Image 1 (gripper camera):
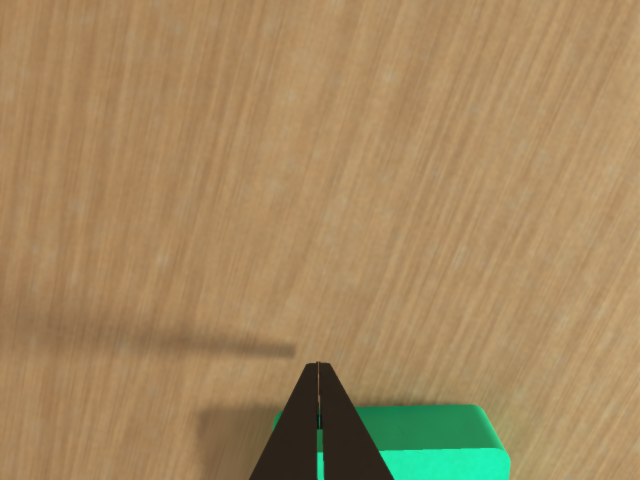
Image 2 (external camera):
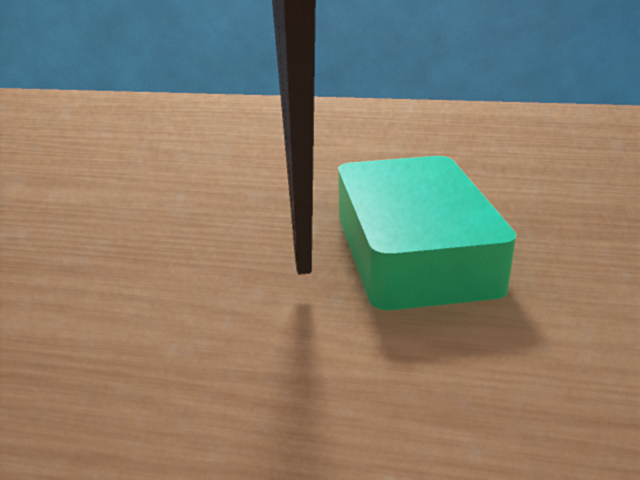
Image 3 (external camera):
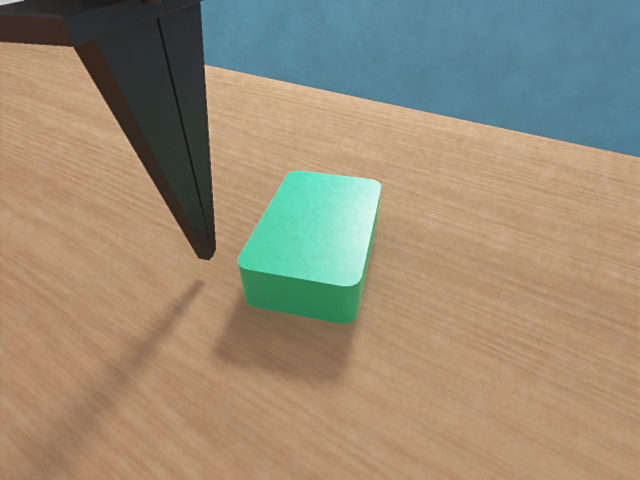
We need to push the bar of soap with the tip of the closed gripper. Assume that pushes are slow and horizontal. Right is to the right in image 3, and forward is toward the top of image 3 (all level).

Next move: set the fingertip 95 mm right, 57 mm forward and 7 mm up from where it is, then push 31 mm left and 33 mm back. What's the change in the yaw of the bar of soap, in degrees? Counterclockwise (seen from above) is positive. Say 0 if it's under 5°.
0
